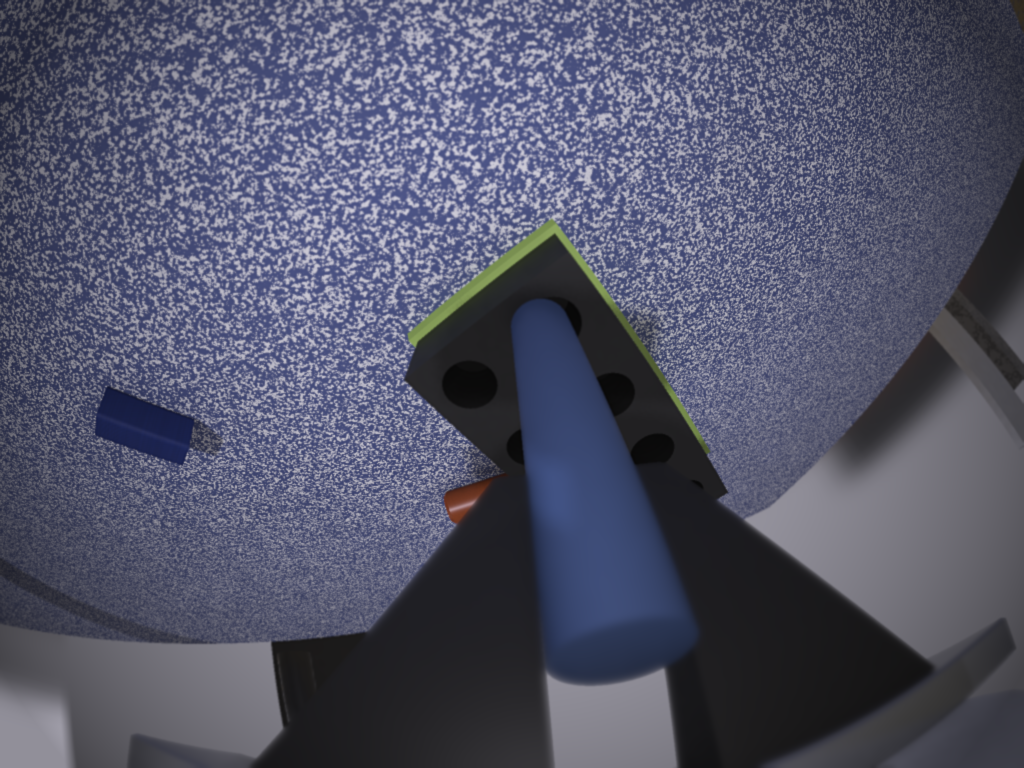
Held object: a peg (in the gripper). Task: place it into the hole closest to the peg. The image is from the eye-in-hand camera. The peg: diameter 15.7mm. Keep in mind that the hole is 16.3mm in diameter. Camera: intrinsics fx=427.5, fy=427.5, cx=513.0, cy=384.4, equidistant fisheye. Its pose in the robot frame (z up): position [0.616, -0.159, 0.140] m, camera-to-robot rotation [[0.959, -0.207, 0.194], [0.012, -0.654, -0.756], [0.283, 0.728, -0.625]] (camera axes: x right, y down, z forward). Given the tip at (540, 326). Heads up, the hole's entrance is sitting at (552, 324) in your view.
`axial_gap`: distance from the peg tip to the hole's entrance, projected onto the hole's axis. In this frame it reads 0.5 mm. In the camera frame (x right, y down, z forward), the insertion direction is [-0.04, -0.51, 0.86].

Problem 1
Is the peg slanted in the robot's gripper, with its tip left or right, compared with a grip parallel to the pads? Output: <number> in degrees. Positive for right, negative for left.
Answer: 0
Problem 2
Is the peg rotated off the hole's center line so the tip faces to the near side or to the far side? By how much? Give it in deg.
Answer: Far side, 2°
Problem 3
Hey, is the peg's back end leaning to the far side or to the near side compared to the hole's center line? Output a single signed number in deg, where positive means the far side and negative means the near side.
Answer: -2
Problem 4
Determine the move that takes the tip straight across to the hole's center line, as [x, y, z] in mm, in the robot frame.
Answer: [3.4, 0.2, 0.8]
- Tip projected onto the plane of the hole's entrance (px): (539, 325)
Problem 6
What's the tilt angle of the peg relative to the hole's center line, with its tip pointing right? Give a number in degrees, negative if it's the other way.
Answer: -1
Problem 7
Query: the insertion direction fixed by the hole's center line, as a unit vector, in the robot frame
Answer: [0.23, -0.32, -0.92]
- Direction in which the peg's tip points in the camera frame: [-0.04, -0.48, 0.88]
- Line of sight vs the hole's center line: 24°
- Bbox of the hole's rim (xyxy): [522, 296, 581, 351]
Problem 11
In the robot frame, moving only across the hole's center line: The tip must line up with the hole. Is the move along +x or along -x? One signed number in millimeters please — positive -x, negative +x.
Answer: -3.4
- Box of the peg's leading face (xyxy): [511, 298, 568, 352]
